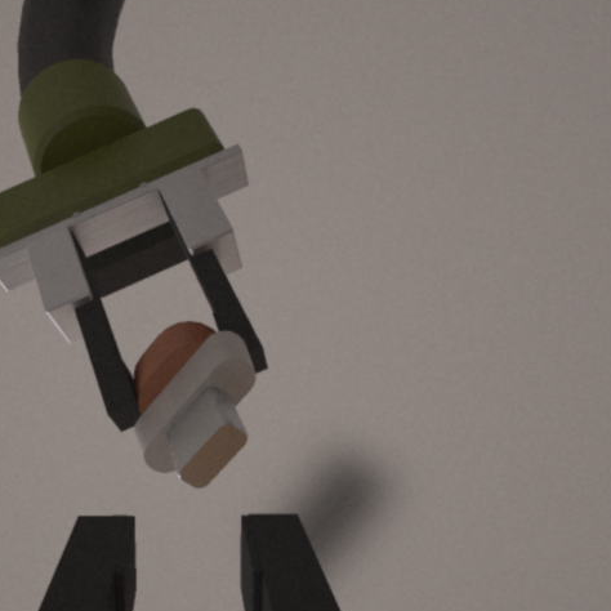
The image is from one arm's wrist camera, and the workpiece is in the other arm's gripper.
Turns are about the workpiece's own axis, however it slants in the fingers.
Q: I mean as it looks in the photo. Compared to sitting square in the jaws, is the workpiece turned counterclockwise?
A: yes
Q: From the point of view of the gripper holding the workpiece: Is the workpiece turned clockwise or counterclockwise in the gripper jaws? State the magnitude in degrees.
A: clockwise, 29°
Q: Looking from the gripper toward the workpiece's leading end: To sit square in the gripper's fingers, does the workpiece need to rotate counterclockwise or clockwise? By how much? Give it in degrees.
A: counterclockwise, 29°
